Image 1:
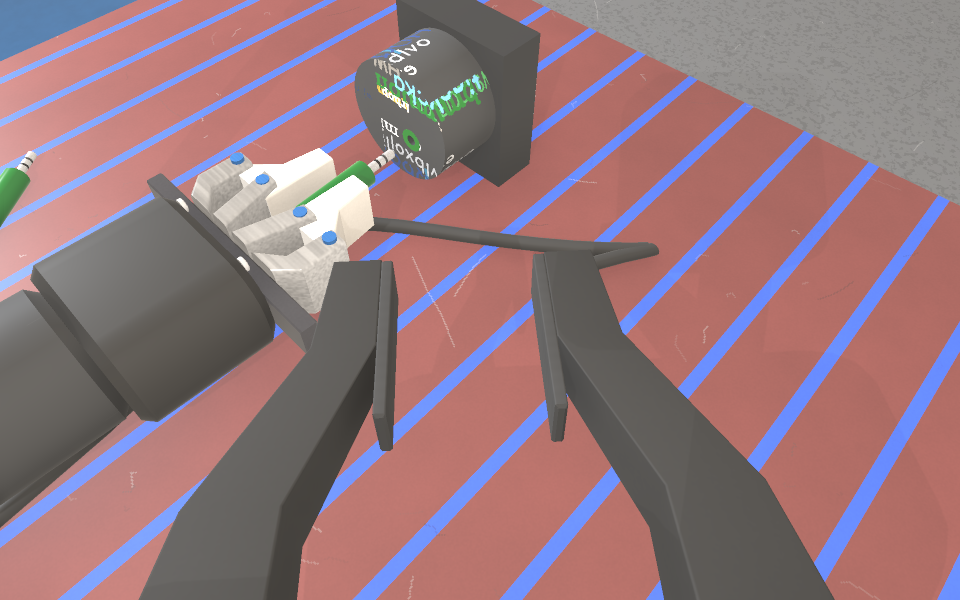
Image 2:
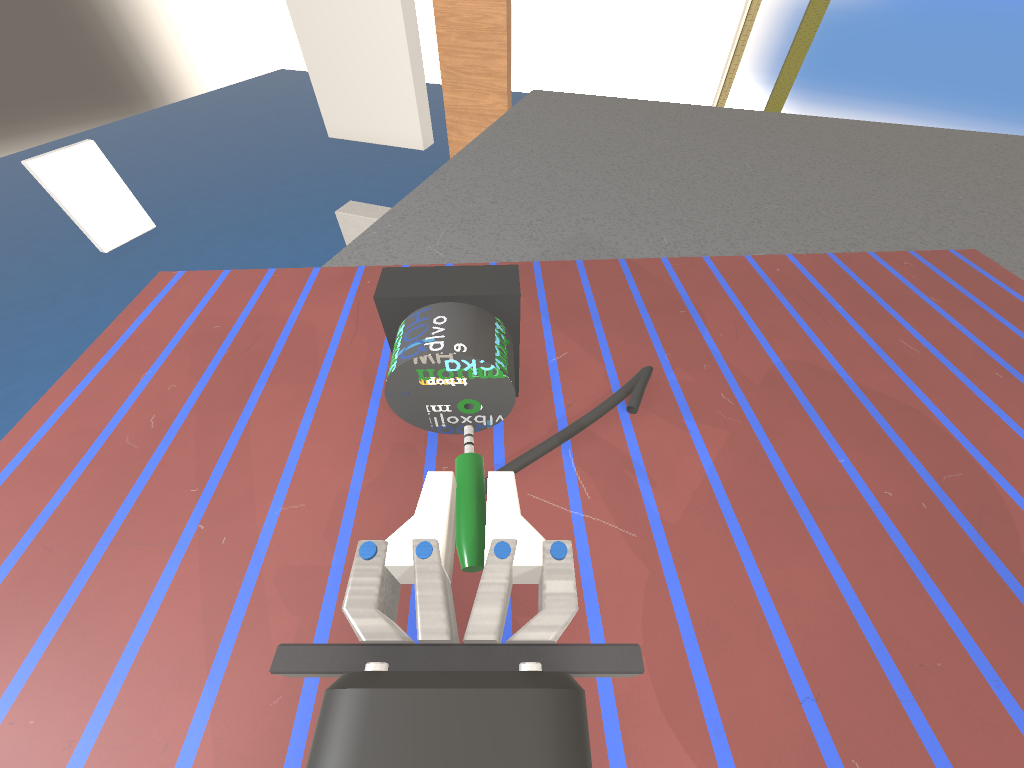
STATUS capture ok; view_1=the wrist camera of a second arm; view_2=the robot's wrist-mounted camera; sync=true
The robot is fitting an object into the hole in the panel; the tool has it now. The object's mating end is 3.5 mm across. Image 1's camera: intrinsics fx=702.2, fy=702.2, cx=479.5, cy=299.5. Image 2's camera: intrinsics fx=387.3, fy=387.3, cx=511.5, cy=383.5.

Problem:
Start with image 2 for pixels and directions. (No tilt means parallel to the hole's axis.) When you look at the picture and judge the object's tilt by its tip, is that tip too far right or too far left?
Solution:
The tip is too far left.

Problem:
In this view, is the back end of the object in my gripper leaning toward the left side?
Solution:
No

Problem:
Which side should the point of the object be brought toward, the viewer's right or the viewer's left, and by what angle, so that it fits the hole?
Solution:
The viewer's right, 4°
